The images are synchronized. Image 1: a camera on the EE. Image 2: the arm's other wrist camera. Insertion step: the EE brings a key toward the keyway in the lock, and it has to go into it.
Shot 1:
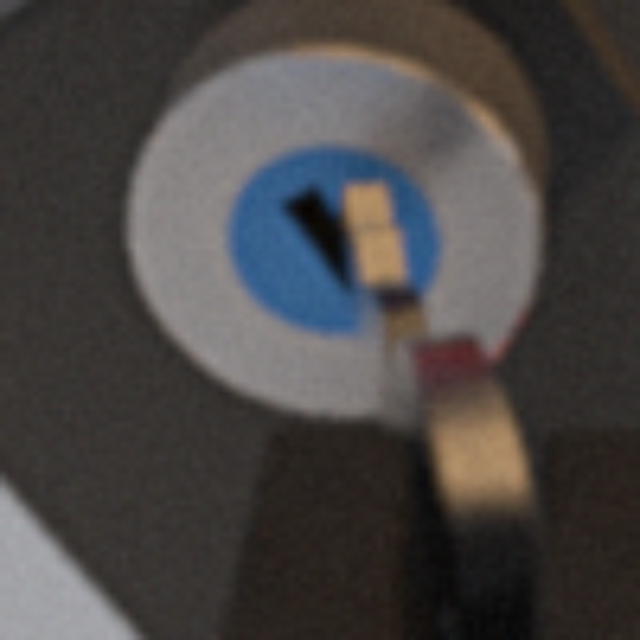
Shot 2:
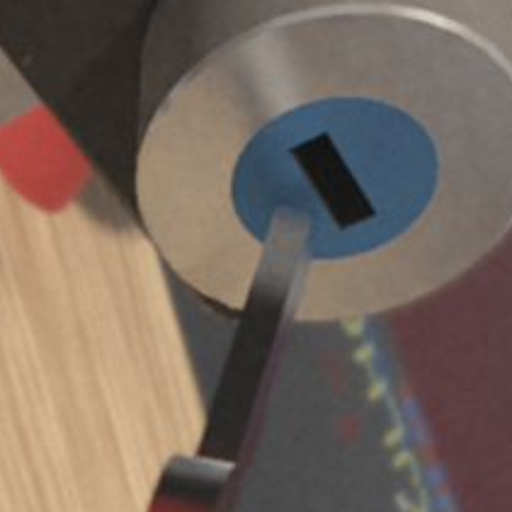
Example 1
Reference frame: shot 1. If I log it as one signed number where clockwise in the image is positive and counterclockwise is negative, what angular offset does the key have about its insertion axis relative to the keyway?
31°
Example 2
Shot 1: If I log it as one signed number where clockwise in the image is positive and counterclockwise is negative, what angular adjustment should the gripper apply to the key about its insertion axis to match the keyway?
-31°
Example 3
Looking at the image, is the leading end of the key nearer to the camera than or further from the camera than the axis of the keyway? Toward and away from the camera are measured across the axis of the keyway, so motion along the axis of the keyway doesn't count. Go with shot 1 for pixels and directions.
Nearer
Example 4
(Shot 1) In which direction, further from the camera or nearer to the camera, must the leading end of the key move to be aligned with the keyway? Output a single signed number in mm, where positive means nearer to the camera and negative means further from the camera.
-2.9
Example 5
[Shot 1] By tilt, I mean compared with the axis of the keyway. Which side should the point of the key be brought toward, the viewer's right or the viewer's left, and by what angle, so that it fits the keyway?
The viewer's right, 13°
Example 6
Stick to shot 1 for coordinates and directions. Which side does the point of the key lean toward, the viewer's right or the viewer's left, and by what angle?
The viewer's left, 13°
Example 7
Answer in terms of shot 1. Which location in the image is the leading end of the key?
(360,219)
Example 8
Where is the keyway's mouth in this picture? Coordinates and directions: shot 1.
(333,242)
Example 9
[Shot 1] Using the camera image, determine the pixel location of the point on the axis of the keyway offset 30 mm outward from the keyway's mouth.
(271,511)
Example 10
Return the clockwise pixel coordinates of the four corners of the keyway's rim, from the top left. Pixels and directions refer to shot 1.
(278,203), (315,182), (387,281), (351,300)
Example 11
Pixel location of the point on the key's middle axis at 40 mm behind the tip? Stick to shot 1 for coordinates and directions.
(475,597)
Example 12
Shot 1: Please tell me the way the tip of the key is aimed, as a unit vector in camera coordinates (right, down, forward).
[-0.25, -0.46, 0.85]
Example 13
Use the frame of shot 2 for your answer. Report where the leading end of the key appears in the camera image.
(299,223)
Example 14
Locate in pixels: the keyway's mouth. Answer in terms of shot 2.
(333,182)
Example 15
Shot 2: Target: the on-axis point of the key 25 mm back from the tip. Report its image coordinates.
(214,492)
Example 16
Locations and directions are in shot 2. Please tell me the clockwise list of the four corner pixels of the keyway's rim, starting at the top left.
(286,149), (326,130), (377,214), (339,230)
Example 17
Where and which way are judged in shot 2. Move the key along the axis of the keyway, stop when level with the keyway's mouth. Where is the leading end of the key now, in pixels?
(299,210)
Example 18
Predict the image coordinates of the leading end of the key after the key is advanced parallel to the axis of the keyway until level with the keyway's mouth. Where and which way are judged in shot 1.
(363,209)
